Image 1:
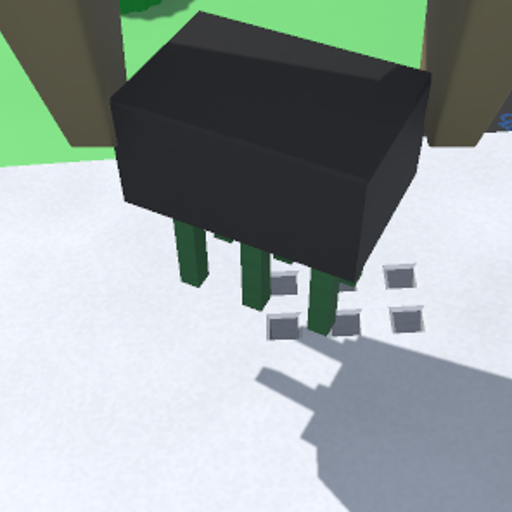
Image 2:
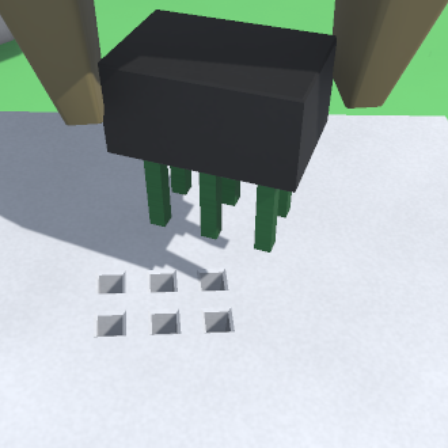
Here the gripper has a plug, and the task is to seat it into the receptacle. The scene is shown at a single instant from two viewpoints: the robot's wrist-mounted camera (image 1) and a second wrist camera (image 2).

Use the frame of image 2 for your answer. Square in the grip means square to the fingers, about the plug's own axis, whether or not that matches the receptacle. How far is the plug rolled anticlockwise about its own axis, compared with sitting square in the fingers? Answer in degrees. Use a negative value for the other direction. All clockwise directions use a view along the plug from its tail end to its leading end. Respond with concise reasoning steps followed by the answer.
Across its leading end, its midline runs from (164, 202) to (280, 229)
Square in the fingers, that would run from (159, 220) to (282, 211)
So it's rolled about 26° clockwise
Answer: -26
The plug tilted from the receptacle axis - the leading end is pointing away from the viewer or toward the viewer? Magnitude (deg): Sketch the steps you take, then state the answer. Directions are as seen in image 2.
If it were straight, the plug would be seen about 47° from end-on
It's seen about 50° from end-on
Its tail end leans 50 - 47 = 3° away from the viewer, so its leading end points toward the viewer
Answer: Toward, 3°
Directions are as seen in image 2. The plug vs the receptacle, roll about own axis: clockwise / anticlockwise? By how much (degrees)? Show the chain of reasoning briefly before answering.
Across its leading end, its midline runs from (164, 202) to (280, 229)
Matched to the receptacle, that would run from (159, 220) to (282, 211)
So it's rolled about 26° clockwise
Answer: Clockwise, 26°
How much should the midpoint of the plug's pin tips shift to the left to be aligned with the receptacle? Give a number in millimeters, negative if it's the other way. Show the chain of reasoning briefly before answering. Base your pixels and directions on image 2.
Leading end at (221, 215), receptacle at (163, 300)
Gap along the axis ≈ 11.4 mm
Pushed straight in, it lands at (214, 266)
Its miss has a component of 48.9 px to the right
Scale that way ≈ 6.34 px/mm
Offset = 48.9 / 6.34 = 7.7 mm
Answer: 7.7
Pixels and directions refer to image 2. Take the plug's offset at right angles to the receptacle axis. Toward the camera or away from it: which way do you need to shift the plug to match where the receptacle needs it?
Toward
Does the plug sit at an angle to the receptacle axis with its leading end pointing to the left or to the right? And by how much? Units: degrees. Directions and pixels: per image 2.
Right, 5°
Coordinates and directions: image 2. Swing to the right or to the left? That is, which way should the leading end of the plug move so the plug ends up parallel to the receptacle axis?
Left
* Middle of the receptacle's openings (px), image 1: (344, 300)
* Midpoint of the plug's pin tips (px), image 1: (272, 277)
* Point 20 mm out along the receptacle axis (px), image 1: (342, 177)
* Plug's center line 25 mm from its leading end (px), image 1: (273, 94)
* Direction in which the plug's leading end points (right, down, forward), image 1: [0.00, 0.62, 0.78]
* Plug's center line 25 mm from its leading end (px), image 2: (220, 56)
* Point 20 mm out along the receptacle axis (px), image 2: (166, 204)
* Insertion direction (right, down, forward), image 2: [-0.08, 0.68, 0.73]
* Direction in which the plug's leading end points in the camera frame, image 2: [0.01, 0.72, 0.69]
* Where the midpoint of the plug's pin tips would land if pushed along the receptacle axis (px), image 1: (279, 342)
